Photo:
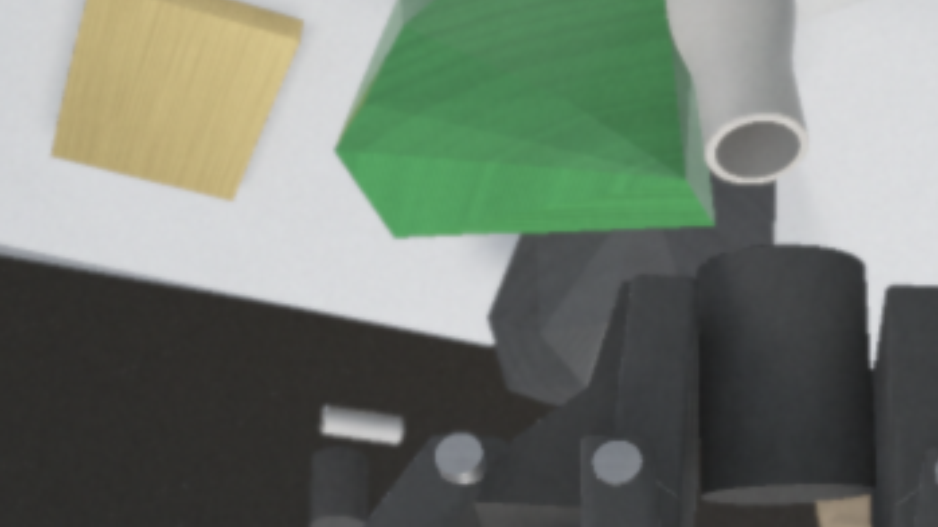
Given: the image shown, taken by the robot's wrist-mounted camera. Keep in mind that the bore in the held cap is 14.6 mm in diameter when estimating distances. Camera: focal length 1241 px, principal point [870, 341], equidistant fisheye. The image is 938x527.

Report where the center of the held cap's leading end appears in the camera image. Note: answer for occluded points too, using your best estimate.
[781, 268]
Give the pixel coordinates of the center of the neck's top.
[757, 150]
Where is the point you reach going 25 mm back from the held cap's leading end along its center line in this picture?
[789, 489]
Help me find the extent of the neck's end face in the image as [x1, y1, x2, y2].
[705, 113, 809, 184]
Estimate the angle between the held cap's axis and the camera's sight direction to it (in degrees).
74 deg
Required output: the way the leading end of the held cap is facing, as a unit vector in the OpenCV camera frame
[-0.05, -0.97, 0.22]
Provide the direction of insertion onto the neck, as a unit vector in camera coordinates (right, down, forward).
[-0.19, -0.83, 0.52]
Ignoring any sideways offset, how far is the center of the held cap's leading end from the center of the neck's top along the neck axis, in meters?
0.0233 m
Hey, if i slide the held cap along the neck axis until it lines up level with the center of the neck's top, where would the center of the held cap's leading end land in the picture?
[753, 118]
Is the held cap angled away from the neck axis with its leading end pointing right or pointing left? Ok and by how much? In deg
Right, 8 deg
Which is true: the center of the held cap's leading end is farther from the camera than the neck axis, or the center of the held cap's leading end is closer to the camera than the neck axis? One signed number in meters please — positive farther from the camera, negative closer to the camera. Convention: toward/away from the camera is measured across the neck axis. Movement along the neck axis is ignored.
-0.0060
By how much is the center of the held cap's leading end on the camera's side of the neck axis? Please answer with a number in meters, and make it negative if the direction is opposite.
0.0060
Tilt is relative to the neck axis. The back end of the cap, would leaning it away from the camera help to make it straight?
No
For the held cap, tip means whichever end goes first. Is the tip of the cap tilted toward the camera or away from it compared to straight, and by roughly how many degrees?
Toward the camera, 19°
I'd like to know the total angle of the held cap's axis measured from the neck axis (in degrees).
21 deg
